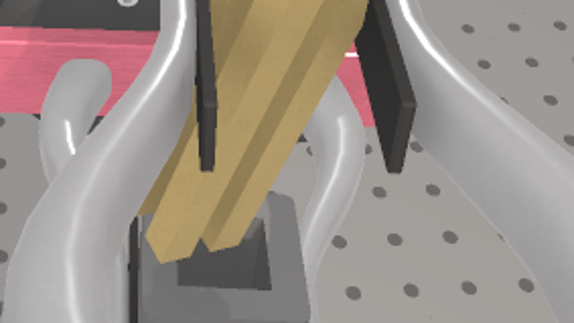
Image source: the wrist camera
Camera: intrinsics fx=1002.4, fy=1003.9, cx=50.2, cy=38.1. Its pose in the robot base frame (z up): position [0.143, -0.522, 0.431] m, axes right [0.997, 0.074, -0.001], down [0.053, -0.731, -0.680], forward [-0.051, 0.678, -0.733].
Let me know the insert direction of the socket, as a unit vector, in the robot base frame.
[0.03, -0.13, -0.99]
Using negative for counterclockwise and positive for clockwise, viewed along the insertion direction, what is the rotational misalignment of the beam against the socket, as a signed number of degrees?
-28°
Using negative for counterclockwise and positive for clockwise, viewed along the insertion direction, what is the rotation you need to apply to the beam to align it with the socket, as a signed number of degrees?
+28°
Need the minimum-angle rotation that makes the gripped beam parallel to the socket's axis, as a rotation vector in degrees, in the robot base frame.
[0, -14, 2]
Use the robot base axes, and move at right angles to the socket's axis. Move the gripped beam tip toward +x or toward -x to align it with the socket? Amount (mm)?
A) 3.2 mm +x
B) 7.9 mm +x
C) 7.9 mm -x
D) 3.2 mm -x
B
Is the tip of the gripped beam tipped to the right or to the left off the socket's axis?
Left
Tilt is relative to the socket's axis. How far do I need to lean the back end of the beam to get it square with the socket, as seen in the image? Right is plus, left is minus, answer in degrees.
-14°
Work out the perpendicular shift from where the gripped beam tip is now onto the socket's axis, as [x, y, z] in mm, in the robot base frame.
[7.9, 0.2, 0.2]
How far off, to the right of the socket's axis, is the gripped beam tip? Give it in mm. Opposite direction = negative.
-7.8
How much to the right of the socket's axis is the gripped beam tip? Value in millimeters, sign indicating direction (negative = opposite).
-7.8
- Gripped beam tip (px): (178, 217)
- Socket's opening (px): (221, 251)
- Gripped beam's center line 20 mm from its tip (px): (218, 136)
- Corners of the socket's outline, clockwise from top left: (175, 214), (263, 218), (272, 290), (177, 285)
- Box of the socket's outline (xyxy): [175, 214, 272, 290]
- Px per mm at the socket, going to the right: 6.0
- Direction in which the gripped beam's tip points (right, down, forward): [-0.22, 0.74, 0.64]
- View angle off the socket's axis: 39°
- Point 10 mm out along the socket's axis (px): (227, 211)
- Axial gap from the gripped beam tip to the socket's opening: 8.2 mm
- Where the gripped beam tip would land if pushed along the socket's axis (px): (175, 249)
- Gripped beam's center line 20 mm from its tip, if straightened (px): (186, 131)
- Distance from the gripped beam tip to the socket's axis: 7.9 mm
